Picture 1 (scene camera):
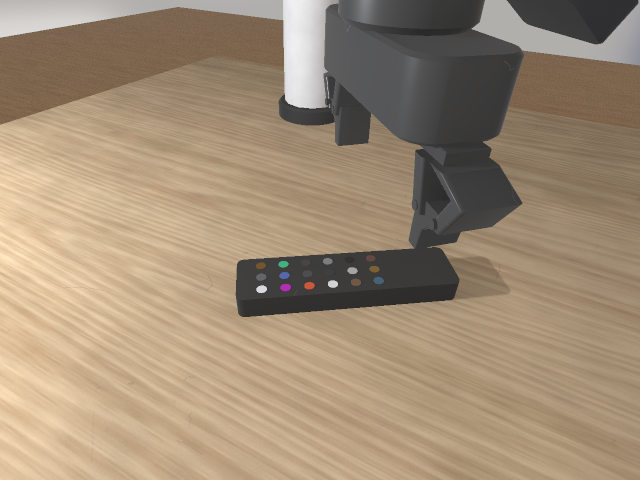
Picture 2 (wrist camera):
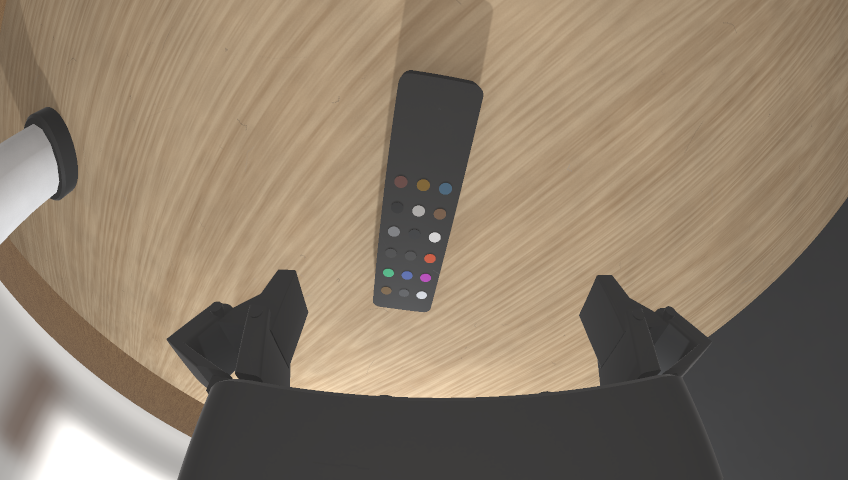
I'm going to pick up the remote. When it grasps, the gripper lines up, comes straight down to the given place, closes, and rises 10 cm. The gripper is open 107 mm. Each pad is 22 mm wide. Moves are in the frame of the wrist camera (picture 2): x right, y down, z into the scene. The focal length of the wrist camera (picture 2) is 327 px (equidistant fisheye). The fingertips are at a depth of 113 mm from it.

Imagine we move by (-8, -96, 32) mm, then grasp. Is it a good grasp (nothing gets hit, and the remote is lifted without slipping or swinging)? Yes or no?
Yes
